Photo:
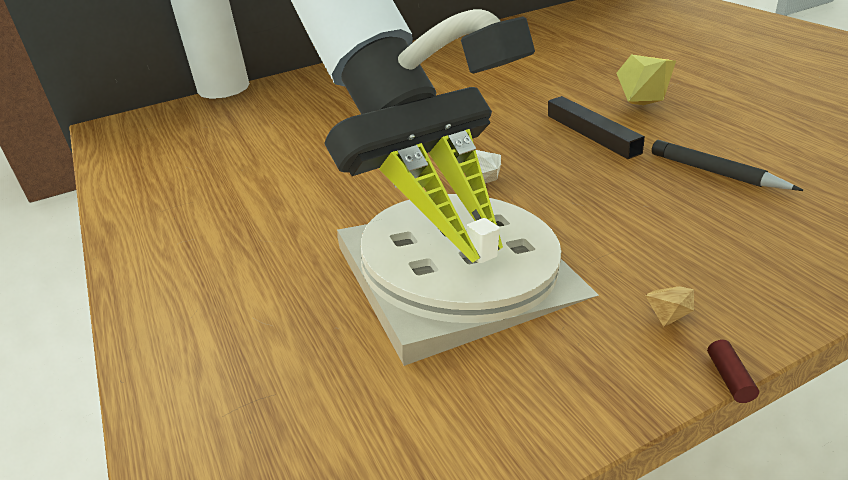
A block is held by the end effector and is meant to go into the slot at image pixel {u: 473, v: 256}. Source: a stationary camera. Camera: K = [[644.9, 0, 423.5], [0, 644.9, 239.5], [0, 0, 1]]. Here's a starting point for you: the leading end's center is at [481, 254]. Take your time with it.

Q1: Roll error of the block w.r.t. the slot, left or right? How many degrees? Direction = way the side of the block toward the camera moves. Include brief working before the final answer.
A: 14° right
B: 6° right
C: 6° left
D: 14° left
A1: Across its leading end, its midline runs from [471, 258] to [490, 250]
Matched to the slot, that would run from [470, 257] to [492, 252]
So it's rolled about 14° right
So: A
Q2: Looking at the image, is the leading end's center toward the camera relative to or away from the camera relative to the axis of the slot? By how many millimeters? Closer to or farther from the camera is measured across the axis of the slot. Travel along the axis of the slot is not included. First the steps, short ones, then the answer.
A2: Leading end at [481, 254], slot at [473, 256]
Gap along the axis ≈ 17.7 mm
Pushed straight in, it lands at [479, 275]
Its miss has a component of 18.4 px toward the camera
Scale that way ≈ 0.77 px/mm
Offset = 18.4 / 0.77 = 23.9 mm
So: Toward, 23.9 mm
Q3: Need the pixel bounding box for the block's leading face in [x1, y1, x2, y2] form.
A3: [463, 245, 498, 264]
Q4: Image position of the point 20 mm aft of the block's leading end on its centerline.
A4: [483, 230]
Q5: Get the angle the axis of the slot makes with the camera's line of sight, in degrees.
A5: 57°
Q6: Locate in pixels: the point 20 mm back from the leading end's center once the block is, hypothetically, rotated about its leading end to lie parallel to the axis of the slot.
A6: [483, 230]
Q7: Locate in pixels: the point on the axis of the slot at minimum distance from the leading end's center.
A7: [474, 236]
